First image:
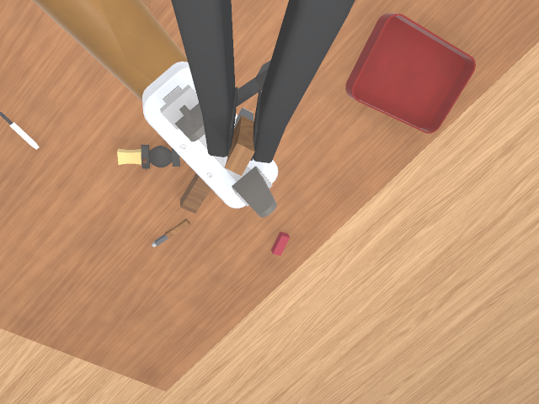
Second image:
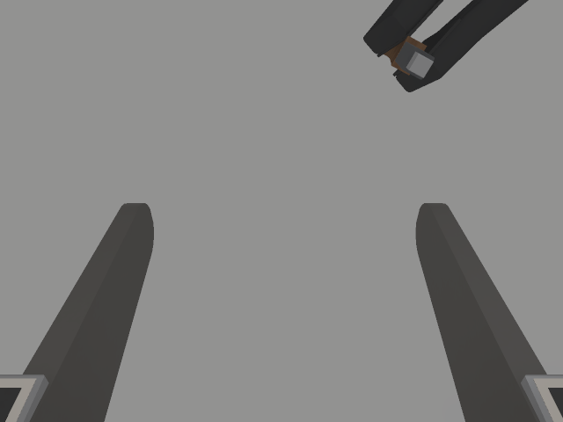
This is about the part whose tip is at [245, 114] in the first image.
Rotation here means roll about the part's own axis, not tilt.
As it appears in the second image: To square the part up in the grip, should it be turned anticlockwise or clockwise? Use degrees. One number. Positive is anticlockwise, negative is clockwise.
-19.9
